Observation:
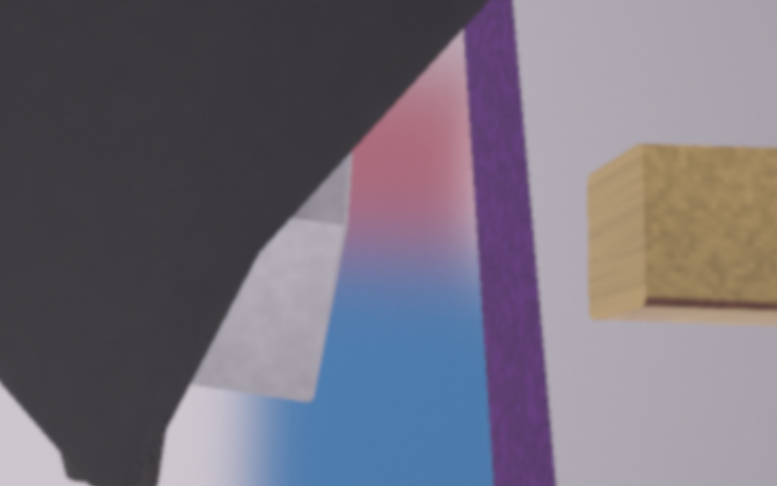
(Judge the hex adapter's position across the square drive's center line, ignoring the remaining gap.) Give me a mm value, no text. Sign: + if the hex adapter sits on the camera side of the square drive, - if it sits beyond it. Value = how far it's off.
1.4
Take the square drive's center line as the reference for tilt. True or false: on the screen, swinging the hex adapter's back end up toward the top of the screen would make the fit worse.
True
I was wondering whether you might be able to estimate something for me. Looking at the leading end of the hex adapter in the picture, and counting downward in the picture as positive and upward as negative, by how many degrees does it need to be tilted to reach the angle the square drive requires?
-6°
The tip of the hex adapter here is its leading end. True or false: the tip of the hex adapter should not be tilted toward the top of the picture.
False
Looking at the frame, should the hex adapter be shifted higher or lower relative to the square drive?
Higher
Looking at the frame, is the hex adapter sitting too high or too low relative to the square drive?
Too low
